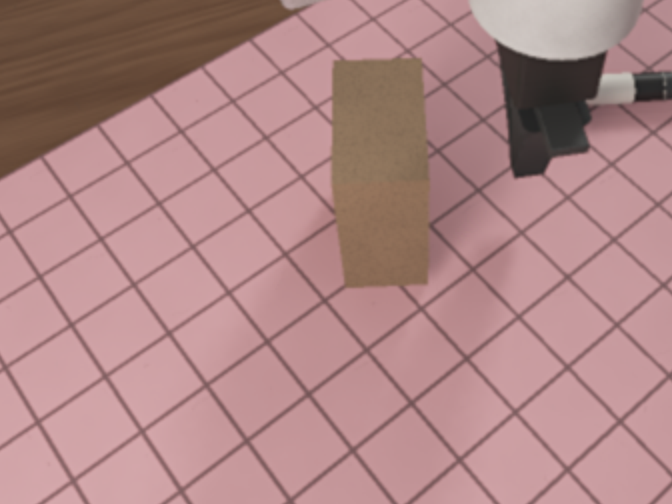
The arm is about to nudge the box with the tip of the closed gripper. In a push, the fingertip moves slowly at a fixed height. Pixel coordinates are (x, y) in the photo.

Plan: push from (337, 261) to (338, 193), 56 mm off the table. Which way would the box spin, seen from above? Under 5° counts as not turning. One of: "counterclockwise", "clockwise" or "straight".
clockwise
